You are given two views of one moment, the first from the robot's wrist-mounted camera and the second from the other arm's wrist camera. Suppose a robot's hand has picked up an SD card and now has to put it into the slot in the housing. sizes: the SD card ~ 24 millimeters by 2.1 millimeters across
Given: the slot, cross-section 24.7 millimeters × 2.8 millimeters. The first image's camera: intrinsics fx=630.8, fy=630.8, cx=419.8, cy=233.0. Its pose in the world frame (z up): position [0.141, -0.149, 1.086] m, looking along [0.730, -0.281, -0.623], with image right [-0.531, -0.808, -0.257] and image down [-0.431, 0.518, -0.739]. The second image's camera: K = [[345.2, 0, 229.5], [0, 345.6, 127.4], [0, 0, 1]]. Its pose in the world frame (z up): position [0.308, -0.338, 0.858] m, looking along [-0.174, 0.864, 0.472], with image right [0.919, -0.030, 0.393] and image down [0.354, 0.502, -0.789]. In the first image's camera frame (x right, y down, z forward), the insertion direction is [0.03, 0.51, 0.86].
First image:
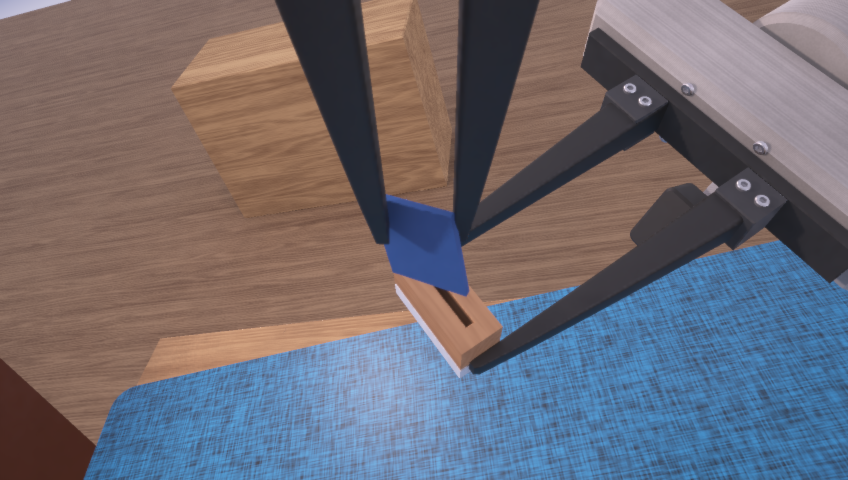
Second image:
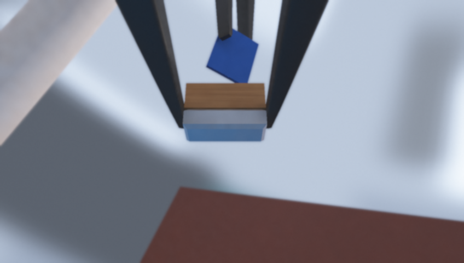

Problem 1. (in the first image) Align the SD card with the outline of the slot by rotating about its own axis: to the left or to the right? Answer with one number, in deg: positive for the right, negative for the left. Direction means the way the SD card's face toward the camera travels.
-28.1
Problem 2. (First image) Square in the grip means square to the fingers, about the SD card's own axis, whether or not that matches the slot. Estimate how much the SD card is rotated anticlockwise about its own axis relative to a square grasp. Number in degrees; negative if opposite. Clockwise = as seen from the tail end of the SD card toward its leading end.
-29.3
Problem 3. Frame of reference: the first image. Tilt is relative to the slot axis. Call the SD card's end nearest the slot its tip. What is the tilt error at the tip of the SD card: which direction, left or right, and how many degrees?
Right, 8.3°
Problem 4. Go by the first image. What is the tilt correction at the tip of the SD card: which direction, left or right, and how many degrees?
Left, 8.3°
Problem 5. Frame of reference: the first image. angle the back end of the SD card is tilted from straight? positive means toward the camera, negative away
-11.7°
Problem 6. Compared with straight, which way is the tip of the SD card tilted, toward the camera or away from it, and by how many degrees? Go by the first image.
Toward the camera, 11.7°
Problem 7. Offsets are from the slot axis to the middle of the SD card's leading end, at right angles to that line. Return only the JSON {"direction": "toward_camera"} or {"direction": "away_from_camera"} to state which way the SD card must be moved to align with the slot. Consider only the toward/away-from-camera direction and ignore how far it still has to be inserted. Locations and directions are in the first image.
{"direction": "away_from_camera"}
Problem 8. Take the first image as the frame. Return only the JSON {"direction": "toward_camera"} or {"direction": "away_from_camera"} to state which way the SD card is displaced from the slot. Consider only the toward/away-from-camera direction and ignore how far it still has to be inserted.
{"direction": "toward_camera"}
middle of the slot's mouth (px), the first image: [445, 293]
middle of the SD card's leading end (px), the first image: [430, 281]
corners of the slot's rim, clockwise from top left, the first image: [419, 266], [426, 262], [473, 322], [466, 327]
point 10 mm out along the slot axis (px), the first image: [445, 279]
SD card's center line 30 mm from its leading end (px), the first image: [411, 209]
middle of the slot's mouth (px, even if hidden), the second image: [225, 92]
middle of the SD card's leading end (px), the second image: [226, 77]
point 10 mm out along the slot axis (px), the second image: [225, 76]
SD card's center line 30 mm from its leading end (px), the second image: [239, 36]
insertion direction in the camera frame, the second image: [0.00, 0.86, -0.50]
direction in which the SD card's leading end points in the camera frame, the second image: [-0.25, 0.84, -0.49]
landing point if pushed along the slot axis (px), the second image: [226, 98]
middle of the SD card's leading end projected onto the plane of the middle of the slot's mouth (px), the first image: [430, 301]
